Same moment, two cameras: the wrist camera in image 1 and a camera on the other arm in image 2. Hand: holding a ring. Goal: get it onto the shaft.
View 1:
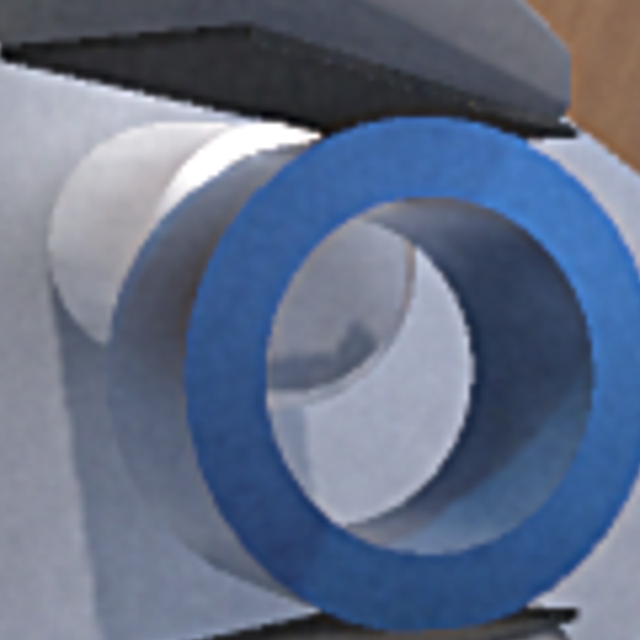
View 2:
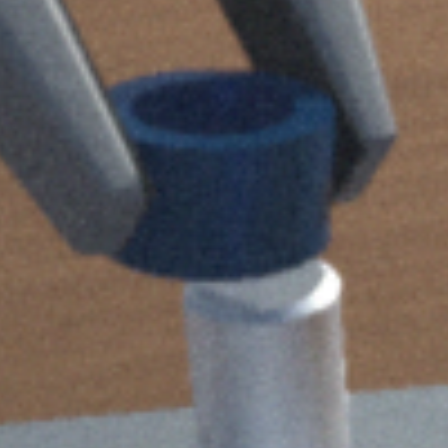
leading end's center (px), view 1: [330, 370]
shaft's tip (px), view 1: [291, 269]
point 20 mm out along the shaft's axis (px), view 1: [410, 293]
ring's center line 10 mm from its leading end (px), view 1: [388, 373]
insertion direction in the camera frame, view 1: [-0.49, -0.12, 0.86]
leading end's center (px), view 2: [213, 236]
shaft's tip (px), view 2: [259, 278]
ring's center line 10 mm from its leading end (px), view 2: [213, 162]
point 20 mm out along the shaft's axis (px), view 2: [247, 136]
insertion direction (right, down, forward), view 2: [0.02, 0.89, 0.45]
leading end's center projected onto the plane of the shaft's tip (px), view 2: [219, 293]
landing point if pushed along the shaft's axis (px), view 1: [287, 356]
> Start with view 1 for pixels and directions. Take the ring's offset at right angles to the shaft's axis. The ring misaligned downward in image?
Yes
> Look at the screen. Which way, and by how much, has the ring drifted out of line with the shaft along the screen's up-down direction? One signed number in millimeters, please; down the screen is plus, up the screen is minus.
+5.9 mm
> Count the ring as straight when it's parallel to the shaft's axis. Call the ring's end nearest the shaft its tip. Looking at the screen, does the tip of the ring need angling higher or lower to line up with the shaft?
Higher
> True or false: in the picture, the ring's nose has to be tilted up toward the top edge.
True
